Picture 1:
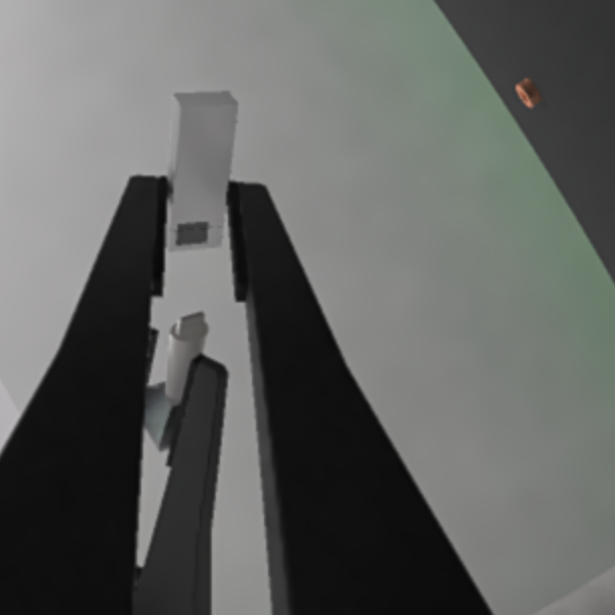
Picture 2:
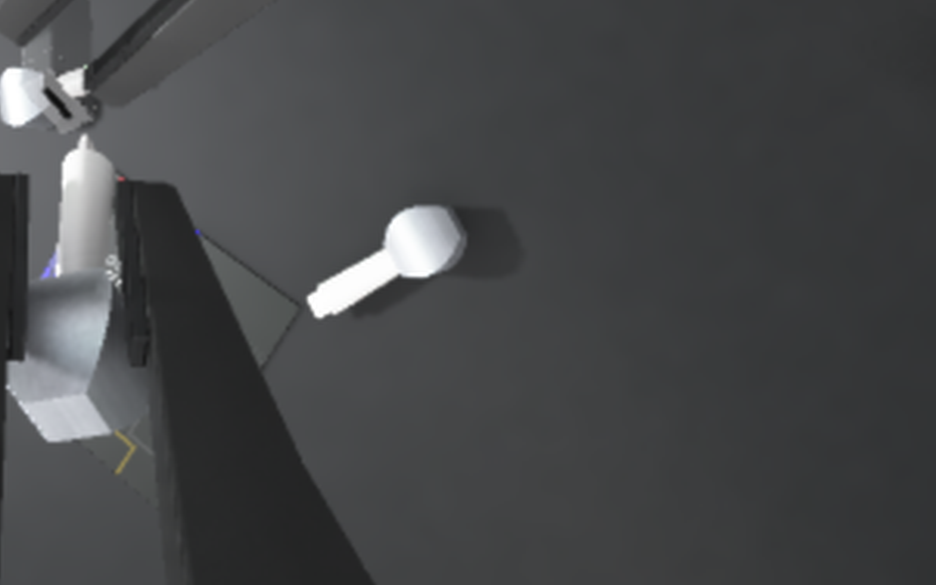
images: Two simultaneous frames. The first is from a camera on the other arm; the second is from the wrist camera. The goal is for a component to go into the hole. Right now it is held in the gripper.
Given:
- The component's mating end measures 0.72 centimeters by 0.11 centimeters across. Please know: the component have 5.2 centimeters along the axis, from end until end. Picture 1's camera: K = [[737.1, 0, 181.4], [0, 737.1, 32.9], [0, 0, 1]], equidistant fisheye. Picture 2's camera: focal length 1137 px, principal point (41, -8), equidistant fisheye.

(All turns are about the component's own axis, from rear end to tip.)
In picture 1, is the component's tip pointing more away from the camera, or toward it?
Toward
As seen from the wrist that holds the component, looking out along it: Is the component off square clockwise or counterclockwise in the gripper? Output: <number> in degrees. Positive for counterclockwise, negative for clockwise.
26
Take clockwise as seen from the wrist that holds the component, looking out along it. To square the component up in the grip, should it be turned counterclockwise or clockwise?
Clockwise
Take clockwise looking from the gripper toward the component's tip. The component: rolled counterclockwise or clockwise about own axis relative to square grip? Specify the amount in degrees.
Counterclockwise, 26°
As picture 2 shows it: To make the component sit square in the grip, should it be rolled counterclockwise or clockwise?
Clockwise
